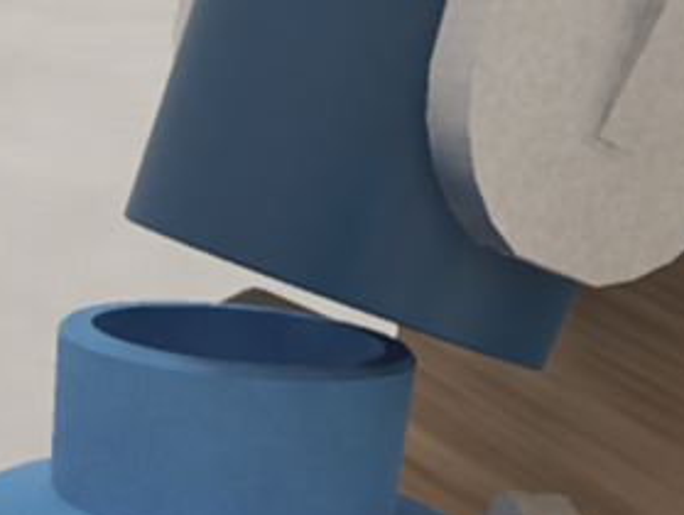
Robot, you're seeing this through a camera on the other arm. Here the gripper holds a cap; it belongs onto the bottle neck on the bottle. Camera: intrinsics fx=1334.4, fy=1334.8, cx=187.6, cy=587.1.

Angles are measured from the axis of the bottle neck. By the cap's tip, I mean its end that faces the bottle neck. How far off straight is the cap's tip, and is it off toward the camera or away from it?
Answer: 6°, toward the camera

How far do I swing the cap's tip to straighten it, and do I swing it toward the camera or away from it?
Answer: 6°, away from the camera

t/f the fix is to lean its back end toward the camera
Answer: true

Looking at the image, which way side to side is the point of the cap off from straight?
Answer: Left

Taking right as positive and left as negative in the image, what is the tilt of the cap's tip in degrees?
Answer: -14°

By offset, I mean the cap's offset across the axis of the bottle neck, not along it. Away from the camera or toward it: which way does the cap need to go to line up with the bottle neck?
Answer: away

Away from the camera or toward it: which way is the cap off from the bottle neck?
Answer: toward

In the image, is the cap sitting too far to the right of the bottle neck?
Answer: Yes

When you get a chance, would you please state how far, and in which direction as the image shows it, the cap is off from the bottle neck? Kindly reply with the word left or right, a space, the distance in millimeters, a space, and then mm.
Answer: right 7 mm
